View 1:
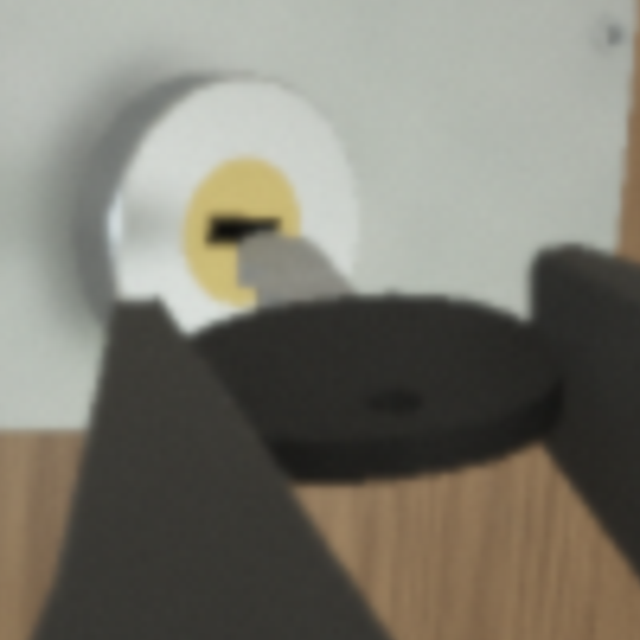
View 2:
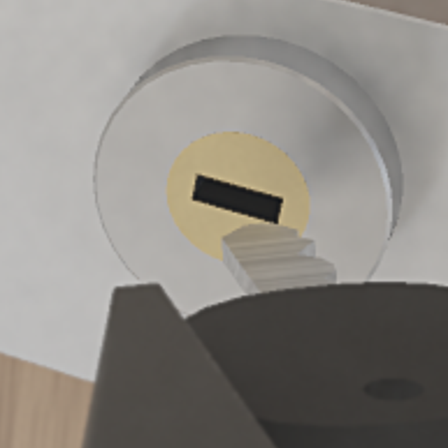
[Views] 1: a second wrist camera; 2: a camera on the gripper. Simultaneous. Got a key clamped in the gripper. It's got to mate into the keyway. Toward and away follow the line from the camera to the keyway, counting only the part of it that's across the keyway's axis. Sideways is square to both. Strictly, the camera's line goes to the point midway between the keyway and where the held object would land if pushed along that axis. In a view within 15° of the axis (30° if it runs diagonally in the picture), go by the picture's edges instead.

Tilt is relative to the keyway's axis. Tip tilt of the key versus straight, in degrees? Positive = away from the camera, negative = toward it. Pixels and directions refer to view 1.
+23°
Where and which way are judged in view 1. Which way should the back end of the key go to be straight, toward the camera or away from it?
Away from the camera, by 23°.
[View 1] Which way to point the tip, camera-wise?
Toward the camera.
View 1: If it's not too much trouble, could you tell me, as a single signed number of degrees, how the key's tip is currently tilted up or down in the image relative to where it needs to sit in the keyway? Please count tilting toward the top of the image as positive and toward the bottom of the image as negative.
+14°
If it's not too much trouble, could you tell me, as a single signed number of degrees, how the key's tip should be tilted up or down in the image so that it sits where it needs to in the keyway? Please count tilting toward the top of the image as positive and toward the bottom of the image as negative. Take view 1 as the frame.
-14°
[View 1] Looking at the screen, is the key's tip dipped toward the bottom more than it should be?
No
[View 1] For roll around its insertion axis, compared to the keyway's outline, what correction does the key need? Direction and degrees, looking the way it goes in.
Clockwise 14°
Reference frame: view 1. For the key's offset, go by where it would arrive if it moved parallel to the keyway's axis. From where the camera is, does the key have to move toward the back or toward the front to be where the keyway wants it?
back
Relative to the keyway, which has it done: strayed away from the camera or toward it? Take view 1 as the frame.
toward
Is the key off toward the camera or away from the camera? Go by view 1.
toward the camera
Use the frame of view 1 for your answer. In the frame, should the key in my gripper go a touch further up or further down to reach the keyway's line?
up
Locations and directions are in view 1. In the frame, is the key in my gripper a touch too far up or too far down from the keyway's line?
down
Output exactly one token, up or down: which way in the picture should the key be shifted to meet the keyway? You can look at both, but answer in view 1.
up
